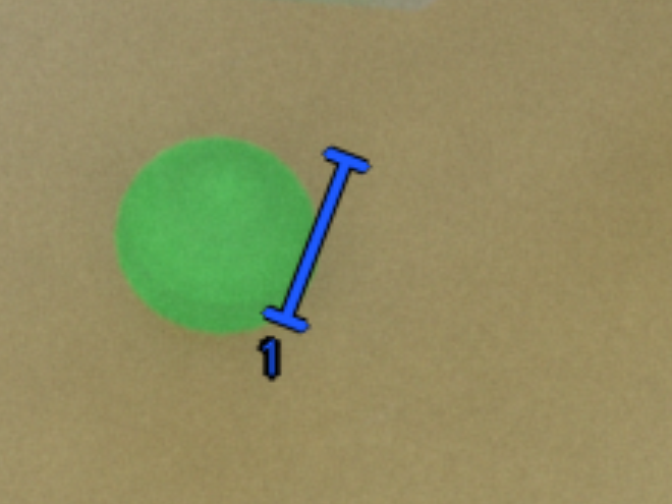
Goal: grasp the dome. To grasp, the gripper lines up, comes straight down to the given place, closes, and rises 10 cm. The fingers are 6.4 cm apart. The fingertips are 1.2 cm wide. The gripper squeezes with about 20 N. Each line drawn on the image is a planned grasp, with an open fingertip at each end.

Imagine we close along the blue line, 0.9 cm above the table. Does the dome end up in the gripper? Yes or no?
No
